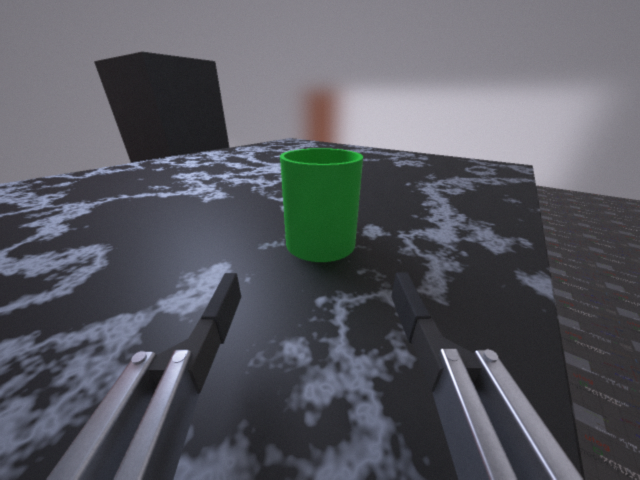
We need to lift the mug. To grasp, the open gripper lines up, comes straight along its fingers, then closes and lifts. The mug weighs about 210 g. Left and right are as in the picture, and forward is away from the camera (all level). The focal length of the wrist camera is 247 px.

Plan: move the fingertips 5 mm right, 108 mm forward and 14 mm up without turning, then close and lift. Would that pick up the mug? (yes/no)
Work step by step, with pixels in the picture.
Open fingertips: [275, 199] and [371, 199]
Their height above the table: 53 mm
Way in: clear.
The fingers overlap it by 27 mm from their tips.
Width at the pads: 70 mm
Once gripped, the pads press on it about 10° from head-on.
Weight: about 210 g
Center of mass: [322, 206]
The pads can hold that.
Answer: yes
